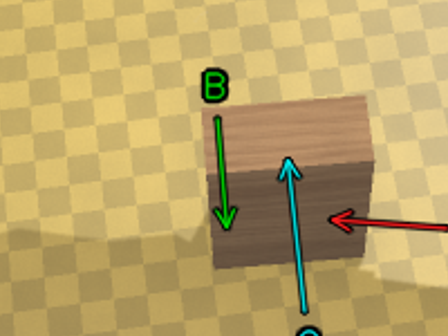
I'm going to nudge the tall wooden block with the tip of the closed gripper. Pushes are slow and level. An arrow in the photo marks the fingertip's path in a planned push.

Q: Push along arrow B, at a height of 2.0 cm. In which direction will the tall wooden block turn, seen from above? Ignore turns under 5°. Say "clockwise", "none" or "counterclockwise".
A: counterclockwise

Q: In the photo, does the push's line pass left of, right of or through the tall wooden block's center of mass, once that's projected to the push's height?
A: Left of it

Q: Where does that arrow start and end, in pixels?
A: From (217, 118) to (226, 227)
